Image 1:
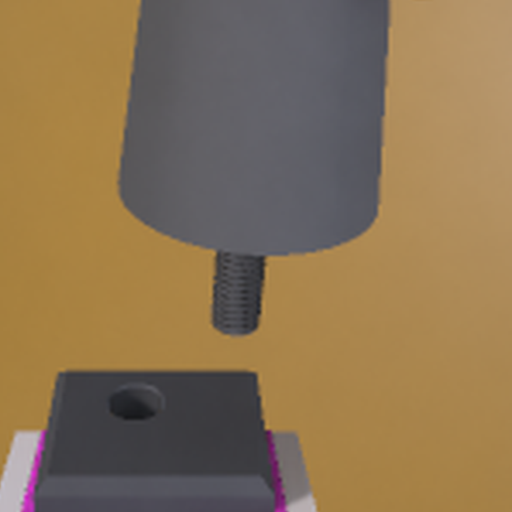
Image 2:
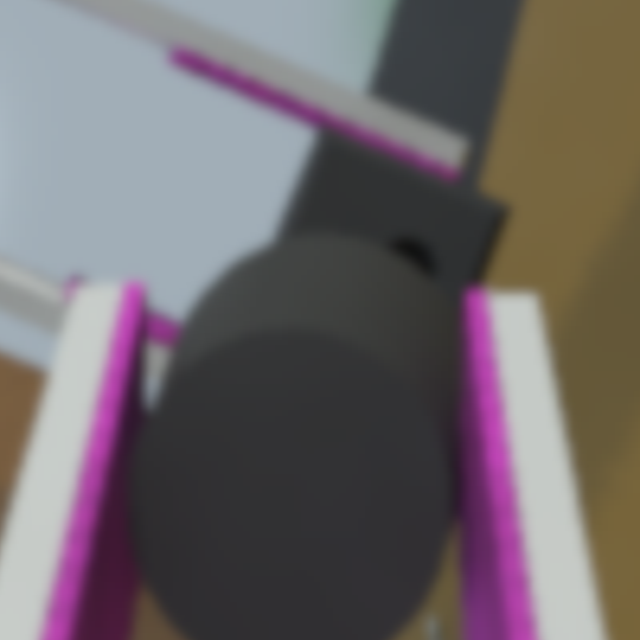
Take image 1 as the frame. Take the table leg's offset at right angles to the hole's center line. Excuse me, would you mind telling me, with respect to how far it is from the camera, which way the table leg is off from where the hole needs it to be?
Too near the camera

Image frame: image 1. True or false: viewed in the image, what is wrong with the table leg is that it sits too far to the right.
True

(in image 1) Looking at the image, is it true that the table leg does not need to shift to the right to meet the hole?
Yes

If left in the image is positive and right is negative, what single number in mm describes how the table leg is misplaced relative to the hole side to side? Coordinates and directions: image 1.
-12 mm

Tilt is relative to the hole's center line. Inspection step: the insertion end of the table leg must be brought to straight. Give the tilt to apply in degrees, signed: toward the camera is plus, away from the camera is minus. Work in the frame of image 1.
2°

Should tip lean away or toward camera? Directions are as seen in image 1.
toward

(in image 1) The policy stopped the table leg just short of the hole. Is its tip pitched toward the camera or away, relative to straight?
Its tip is pitched away from the camera.

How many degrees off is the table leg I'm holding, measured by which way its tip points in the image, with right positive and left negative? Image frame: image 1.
-3°
